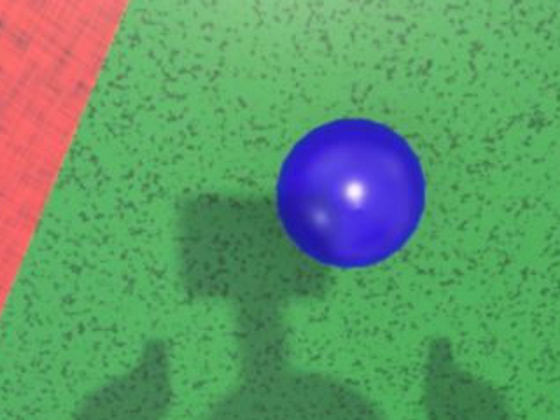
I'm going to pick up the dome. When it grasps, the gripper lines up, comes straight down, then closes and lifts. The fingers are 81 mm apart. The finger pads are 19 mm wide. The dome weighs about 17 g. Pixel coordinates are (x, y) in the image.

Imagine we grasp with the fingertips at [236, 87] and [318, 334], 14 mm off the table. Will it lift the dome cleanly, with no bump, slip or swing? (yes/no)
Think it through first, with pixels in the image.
Way in: clear.
The fingers overlap it by 6 mm from their tips.
They meet a corner or a slope.
That's too steep for friction to hold.
Answer: no
